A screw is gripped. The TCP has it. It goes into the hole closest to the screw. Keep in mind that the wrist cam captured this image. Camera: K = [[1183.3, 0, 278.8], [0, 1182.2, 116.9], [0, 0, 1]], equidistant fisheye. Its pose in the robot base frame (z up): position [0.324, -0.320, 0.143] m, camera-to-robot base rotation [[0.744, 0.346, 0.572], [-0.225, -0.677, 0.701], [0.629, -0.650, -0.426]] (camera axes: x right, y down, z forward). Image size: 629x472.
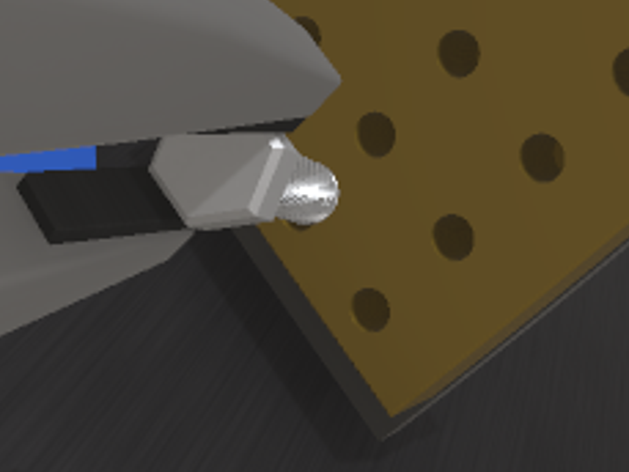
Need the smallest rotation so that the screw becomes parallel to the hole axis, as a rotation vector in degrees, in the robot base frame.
[9, -16, -2]

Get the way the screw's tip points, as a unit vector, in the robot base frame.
[0.82, 0.48, -0.32]

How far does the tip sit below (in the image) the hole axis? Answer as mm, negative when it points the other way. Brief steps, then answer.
Tip at (309, 193), hole at (541, 158)
Gap along the axis ≈ 81.4 mm
Pushed straight in, it lands at (539, 160)
Its miss has a component of 1.3 px toward the bottom of the picture
Scale that way ≈ 5.39 px/mm
Offset = 1.3 / 5.39 = 0.2 mm
Final answer: 0.2

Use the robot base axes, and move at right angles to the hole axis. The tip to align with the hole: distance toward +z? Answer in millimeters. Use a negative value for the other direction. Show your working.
Move toward the bottom of the picture ≈ -0.2 mm, along [0.41, -0.75, -0.53]
Move further from the camera ≈ -0.5 mm, along [-0.25, 0.46, -0.85]
z: -0.2 × -0.53 + -0.5 × -0.85 = 0.5 mm
Final answer: 0.5

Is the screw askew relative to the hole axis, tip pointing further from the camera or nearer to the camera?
Further

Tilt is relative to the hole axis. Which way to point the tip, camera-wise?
Toward the camera.

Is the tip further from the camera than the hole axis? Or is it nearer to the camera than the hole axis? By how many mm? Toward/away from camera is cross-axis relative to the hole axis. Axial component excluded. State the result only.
0.5 mm further

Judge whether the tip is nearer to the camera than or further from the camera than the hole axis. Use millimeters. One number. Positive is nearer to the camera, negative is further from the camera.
-0.5

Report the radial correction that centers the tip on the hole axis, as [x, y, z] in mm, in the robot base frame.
[0.0, 0.0, 0.5]

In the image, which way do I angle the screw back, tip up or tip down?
Tip up

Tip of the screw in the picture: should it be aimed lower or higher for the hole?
higher
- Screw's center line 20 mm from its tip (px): (258, 175)
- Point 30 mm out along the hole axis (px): (477, 167)
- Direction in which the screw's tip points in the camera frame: [0.30, 0.16, 0.94]
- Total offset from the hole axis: 0.5 mm
